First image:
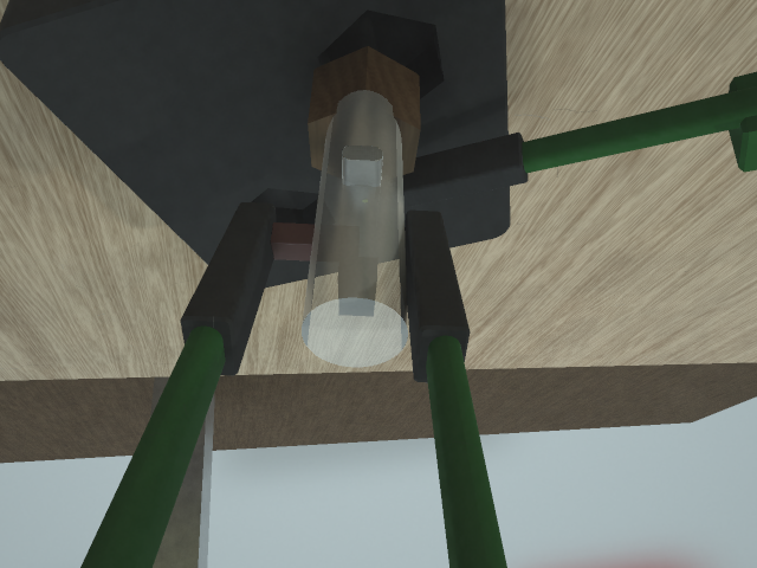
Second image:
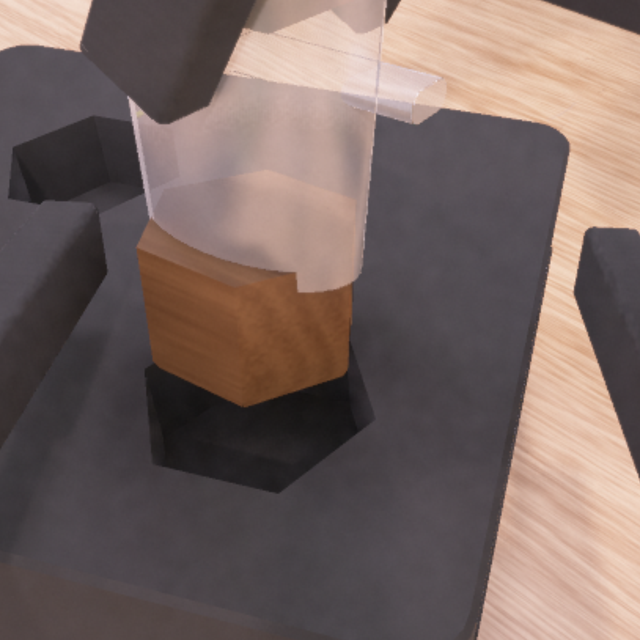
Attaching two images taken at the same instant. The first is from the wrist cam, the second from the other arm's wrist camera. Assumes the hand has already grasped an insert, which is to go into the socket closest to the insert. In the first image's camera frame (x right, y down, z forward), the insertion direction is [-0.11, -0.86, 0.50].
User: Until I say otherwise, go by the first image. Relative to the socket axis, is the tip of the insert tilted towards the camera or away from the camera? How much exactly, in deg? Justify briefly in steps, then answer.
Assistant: Tip at (366, 92)
50 mm back along its center line: (358, 254)
If it were straight, that would be at (388, 250)
The difference has a component of 1.4 px away from the camera
At about 2.47 px/mm, that's 1.4 / 2.47 = 0.6 mm
Its back end leans asin(0.6 / 50) = 1° that way, so its tip points towards the camera
Final answer: 1 degree towards
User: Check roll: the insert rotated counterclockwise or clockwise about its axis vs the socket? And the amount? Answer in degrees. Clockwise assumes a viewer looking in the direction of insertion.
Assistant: 16 degrees clockwise
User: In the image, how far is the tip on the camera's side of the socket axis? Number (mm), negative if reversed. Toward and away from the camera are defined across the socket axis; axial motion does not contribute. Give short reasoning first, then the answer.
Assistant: The first image: tip at (366, 92), socket at (383, 69)
The second image: tip at (258, 339), socket at (257, 393)
Let g be the gap along the axis, d the offset away from the first image's camera, and s the offset to the right in the first image
s ≈ -5.4 mm
In the first image it looks 4.8 mm out along the axis: 0.63 g + 0.77 d + 0.02 s = 4.8
In the second image it looks 1.2 mm across the axis (right is positive): -0.84 d - 0.55 s = 1.2
Solving: g = 5.2 mm, d = 2.1 mm
Final answer: -2.1
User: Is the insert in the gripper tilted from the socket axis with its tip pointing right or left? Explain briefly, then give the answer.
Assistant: Tip at (366, 92)
50 mm back along its center line: (358, 254)
If it were straight, that would be at (388, 250)
The difference has a component of 30.6 px left
At about 4.56 px/mm, that's 30.6 / 4.56 = 6.7 mm
Its back end leans asin(6.7 / 50) = 8° that way, so its tip points right
Final answer: Right
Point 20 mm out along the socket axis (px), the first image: (392, 123)
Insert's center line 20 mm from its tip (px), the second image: (252, 219)
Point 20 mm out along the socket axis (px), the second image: (243, 290)
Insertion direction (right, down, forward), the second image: [-0.03, 0.72, 0.69]
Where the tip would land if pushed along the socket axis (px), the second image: (261, 364)
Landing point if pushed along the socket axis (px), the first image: (364, 79)
